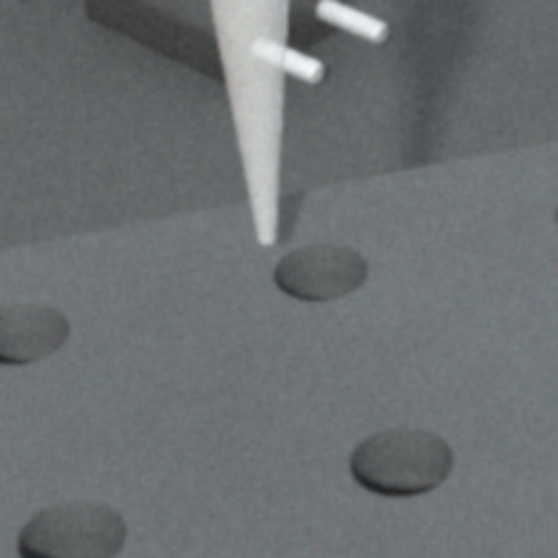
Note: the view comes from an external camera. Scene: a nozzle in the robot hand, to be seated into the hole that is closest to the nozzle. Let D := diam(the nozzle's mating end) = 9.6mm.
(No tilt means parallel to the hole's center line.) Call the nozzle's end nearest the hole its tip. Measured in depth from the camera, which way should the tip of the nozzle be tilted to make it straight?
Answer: Toward the camera
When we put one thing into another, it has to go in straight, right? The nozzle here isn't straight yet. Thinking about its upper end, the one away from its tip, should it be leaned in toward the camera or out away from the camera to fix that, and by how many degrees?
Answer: Out away from the camera, 5 degrees.
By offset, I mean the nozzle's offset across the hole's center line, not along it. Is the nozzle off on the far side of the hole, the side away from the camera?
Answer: No
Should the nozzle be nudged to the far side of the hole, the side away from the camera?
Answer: Yes
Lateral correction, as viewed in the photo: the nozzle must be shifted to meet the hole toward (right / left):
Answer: Right
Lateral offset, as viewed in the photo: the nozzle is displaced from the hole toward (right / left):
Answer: Left
